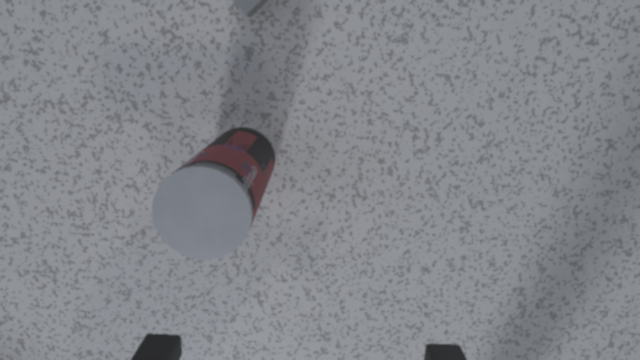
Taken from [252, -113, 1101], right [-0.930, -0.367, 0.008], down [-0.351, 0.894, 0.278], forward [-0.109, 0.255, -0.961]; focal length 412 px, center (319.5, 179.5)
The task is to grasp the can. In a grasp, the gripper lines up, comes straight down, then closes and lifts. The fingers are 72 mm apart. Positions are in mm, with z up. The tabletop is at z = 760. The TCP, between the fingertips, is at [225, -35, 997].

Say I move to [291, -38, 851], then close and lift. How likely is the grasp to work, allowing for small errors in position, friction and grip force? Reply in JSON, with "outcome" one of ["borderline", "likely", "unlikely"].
{"outcome": "borderline"}

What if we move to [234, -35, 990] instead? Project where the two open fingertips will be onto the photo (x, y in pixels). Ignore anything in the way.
[161, 321] and [394, 330]
